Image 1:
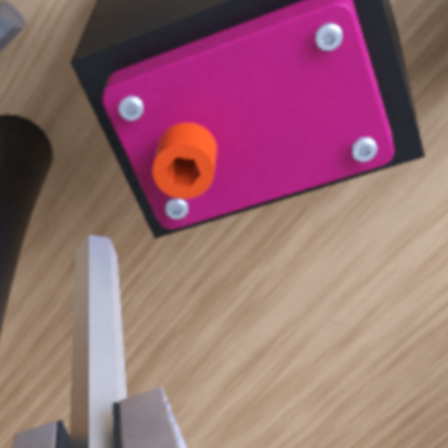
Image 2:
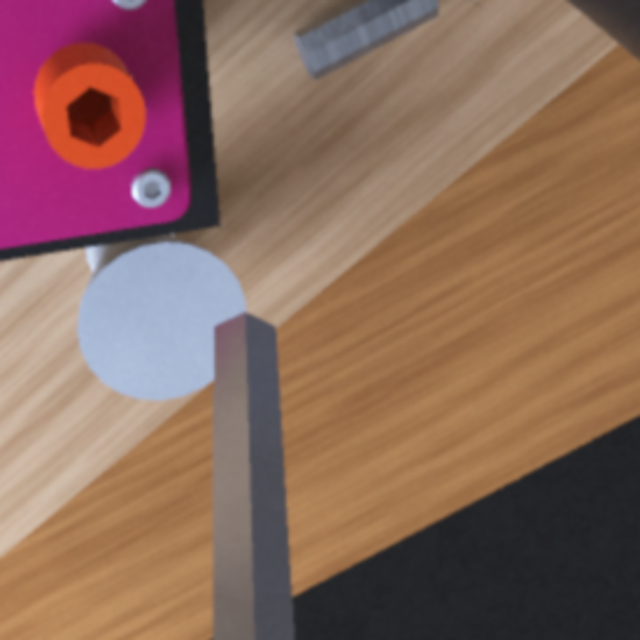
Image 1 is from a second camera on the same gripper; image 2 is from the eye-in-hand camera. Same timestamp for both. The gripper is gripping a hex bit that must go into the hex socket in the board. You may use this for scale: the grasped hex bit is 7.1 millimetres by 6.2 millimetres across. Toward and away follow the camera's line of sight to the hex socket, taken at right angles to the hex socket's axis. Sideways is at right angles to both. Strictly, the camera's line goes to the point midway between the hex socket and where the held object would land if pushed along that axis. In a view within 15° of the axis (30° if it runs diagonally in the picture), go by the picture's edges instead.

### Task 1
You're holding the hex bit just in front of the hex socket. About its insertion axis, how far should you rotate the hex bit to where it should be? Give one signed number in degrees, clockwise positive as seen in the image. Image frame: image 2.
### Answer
-3.5°

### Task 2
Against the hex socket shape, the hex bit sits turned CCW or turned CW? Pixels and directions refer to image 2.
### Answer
CW

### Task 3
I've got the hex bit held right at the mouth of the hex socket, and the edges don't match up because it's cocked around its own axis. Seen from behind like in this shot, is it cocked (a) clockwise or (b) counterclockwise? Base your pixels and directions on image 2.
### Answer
a

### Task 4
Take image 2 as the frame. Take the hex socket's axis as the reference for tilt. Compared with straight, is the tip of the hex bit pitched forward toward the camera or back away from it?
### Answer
The tip is pitched forward toward the camera.

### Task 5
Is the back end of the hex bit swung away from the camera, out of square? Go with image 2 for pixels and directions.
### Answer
Yes

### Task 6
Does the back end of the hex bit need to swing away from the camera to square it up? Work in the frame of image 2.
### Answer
No

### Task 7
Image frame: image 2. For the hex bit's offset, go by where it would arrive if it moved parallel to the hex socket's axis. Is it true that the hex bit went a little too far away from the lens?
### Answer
Yes

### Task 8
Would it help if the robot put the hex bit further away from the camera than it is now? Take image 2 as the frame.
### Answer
No

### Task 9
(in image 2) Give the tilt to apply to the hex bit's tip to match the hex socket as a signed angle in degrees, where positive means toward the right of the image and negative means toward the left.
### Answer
-14.7°

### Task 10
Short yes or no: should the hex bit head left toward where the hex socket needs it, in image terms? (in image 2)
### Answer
Yes
